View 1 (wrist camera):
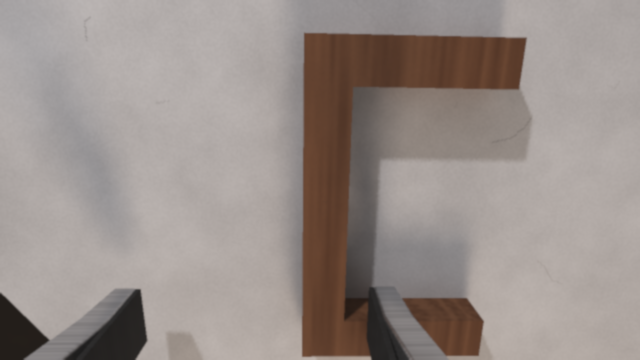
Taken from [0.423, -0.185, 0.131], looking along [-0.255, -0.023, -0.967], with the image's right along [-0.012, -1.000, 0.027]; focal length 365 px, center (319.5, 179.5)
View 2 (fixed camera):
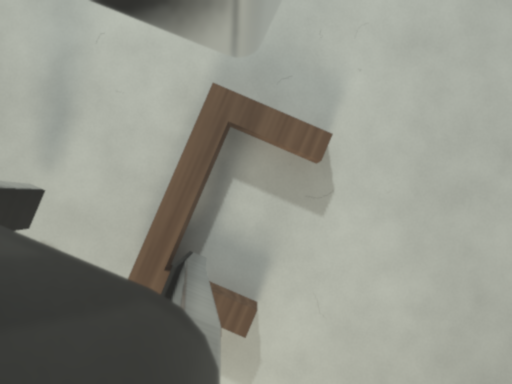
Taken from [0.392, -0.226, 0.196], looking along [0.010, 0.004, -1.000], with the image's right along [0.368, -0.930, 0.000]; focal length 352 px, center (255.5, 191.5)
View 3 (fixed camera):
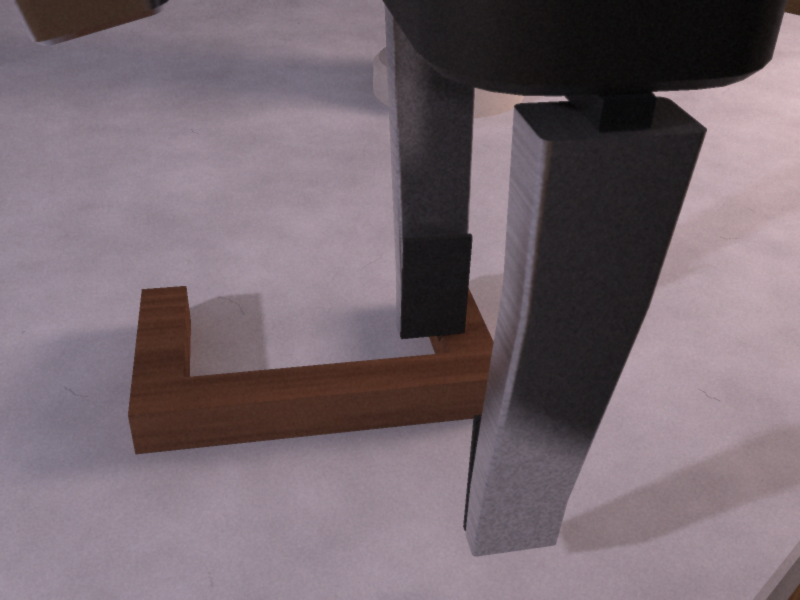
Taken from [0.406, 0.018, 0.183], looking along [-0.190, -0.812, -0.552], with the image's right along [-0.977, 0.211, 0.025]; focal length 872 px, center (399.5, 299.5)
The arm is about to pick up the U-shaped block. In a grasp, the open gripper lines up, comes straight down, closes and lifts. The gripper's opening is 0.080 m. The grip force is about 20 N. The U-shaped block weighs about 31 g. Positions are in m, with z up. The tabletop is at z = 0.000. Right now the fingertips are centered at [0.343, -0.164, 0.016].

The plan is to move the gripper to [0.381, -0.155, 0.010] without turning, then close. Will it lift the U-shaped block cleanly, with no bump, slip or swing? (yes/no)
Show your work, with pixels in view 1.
Open fingertips: [109, 210] and [339, 210]
Their height above the table: 0.010 m
Way in: a finger hits the U-shaped block at [346, 186].
Answer: no
